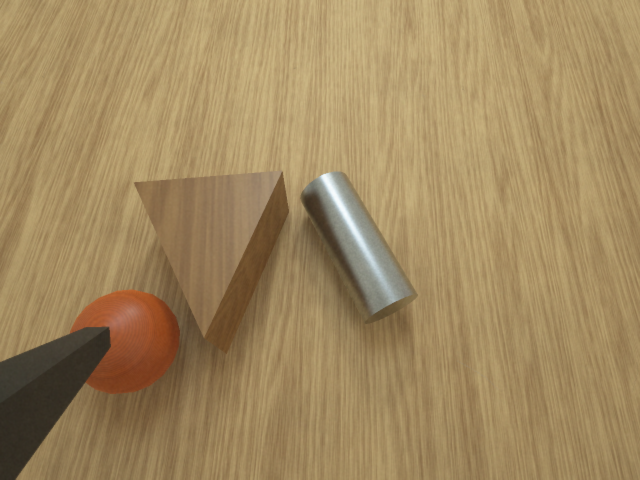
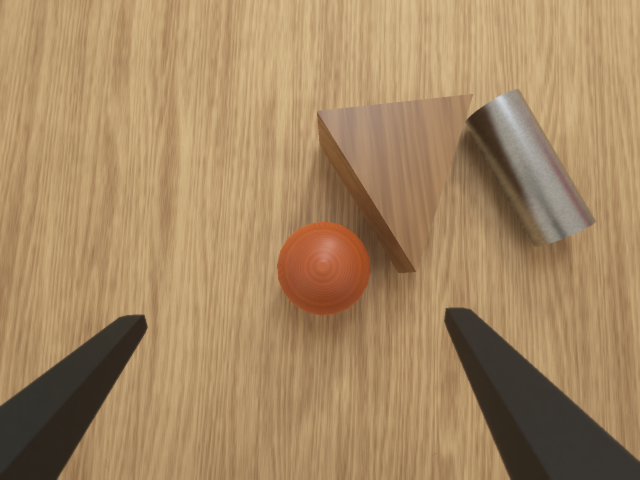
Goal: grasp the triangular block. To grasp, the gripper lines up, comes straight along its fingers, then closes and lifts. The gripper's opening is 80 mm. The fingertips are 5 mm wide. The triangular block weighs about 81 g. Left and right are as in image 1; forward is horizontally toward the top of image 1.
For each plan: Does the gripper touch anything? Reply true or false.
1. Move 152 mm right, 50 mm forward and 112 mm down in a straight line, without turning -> true
